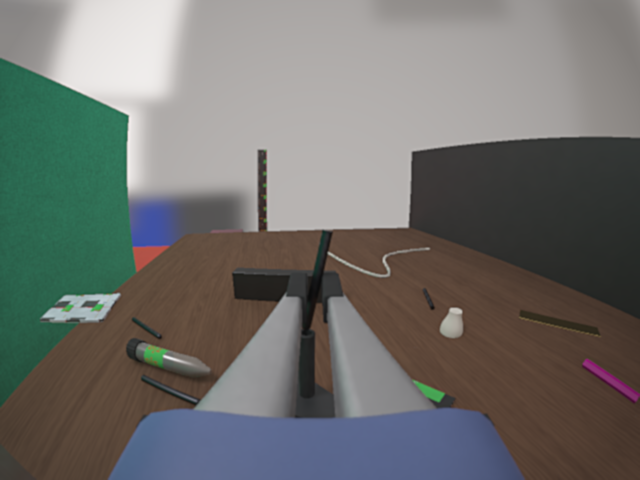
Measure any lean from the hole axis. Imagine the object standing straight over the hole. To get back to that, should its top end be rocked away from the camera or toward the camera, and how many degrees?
Toward the camera, 5 degrees.
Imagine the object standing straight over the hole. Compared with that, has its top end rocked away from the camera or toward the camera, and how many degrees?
Away from the camera, 5 degrees.
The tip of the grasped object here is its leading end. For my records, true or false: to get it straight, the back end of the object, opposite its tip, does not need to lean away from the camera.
True
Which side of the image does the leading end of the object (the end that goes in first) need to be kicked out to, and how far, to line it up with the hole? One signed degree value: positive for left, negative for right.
-12°
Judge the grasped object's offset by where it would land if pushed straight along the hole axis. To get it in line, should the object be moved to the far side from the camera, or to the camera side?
To the far side from the camera, 3.2 mm.
